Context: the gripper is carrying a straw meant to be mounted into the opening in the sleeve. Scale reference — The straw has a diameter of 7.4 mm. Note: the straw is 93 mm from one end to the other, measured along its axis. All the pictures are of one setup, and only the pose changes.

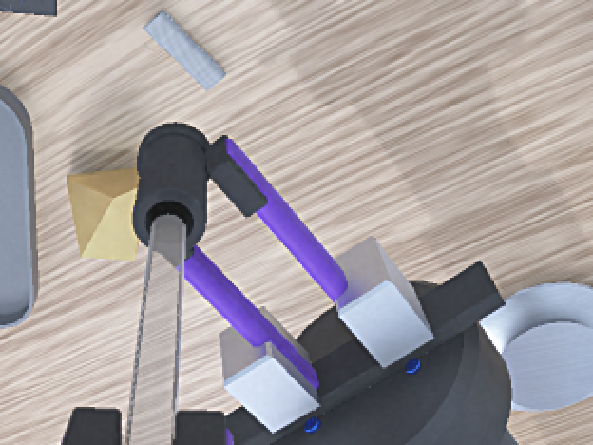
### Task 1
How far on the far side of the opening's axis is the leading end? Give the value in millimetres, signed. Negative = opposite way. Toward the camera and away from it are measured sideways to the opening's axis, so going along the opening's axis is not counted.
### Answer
0

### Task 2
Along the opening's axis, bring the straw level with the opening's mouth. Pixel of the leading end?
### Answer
(169,222)

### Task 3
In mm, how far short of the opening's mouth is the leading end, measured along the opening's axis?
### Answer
4 mm

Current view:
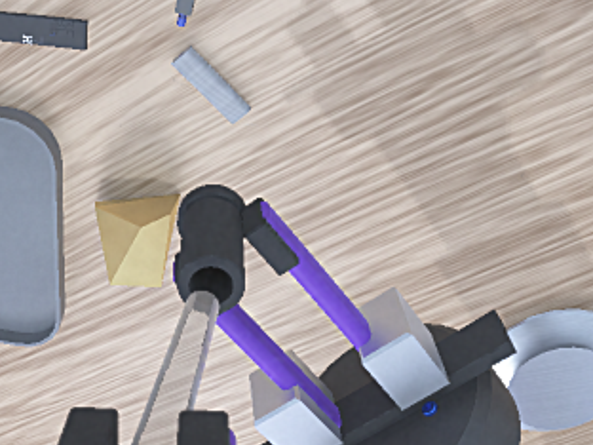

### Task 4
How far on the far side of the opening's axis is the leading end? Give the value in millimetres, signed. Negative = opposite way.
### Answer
-2

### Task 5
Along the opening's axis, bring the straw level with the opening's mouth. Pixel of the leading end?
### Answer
(203,276)

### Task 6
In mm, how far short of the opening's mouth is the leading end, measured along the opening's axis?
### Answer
13 mm
